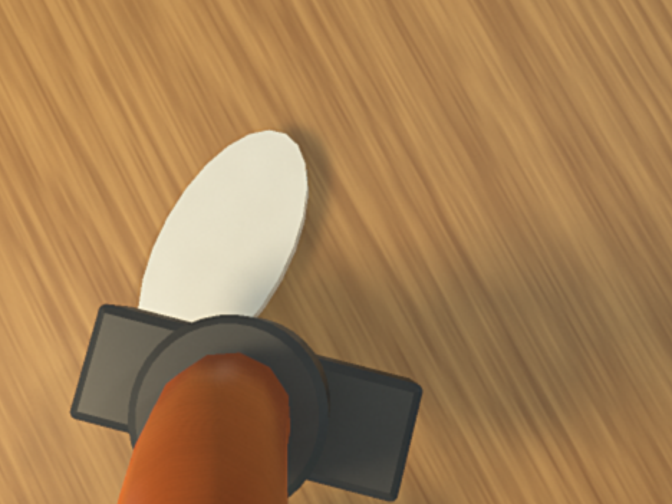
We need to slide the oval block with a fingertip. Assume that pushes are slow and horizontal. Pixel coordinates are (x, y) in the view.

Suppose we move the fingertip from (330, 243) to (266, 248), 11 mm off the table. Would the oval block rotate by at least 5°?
No.
